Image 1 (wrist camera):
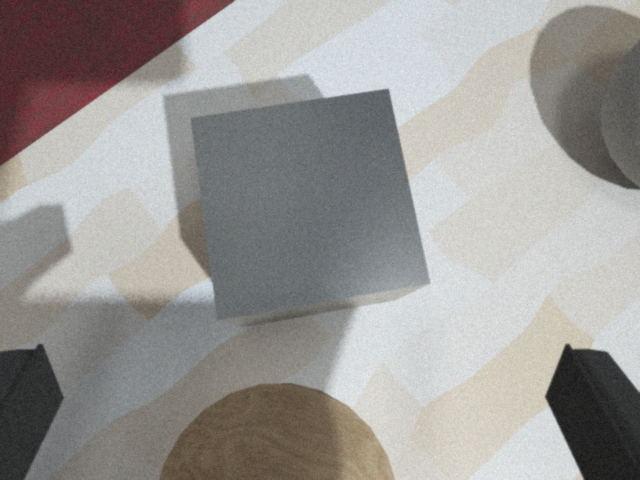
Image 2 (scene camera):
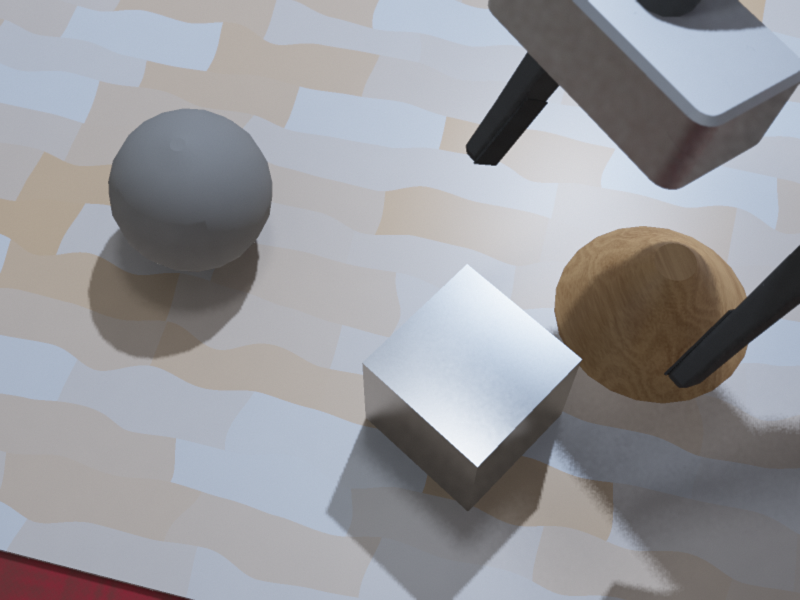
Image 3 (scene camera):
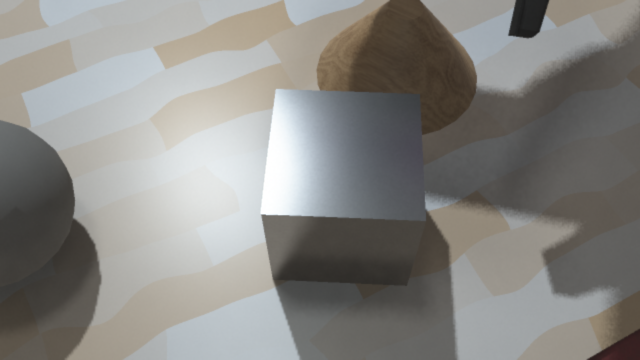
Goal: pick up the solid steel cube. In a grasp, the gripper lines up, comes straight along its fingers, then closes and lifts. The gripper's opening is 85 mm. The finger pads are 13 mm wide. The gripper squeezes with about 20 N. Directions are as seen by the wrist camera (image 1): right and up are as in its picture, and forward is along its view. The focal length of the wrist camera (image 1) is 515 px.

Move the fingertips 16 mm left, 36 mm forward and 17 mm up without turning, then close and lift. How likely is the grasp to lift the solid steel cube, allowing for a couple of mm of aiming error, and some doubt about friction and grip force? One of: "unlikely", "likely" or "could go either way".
could go either way

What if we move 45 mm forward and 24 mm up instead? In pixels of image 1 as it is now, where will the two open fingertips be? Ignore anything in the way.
(145, 233) and (475, 235)

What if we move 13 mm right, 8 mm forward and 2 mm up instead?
(147, 348) and (601, 347)

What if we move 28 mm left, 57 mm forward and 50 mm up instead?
(60, 140) and (364, 143)
